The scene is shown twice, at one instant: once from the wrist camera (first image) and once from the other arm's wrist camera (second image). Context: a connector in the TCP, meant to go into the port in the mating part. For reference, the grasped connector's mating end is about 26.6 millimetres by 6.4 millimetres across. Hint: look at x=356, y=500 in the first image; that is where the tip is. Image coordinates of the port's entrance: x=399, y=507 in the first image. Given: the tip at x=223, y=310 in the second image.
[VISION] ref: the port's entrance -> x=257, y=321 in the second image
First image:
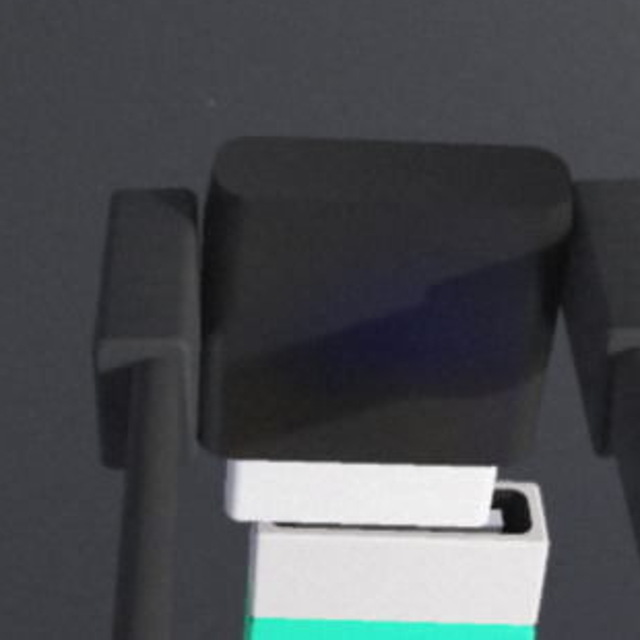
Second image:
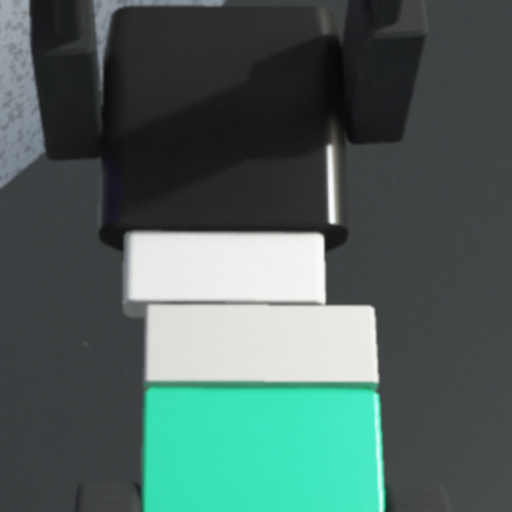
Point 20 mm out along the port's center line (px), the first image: x=416, y=352
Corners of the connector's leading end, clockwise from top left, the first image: x=226, y=473, x=482, y=480, x=488, y=528, x=225, y=521
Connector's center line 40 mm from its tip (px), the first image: x=390, y=200
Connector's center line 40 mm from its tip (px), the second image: x=222, y=44
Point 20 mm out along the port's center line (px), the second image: x=255, y=193
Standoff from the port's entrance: 1.4 mm
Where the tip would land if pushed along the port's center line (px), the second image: x=223, y=319
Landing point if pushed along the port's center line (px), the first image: x=355, y=510
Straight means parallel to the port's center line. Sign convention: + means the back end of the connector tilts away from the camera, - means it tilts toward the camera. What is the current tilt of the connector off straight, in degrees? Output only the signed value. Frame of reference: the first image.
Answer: -7
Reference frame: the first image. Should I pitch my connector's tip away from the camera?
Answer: No.
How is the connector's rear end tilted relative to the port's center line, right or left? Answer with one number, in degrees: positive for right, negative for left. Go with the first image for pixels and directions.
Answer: 1
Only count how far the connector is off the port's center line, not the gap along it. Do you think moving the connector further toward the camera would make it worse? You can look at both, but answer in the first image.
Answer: Yes
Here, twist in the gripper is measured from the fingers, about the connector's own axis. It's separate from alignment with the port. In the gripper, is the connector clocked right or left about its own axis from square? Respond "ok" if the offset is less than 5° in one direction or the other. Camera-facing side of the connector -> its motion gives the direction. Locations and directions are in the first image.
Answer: ok
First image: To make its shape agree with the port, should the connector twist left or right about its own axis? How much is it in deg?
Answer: 0°
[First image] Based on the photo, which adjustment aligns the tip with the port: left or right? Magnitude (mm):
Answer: Right, 4.5 mm
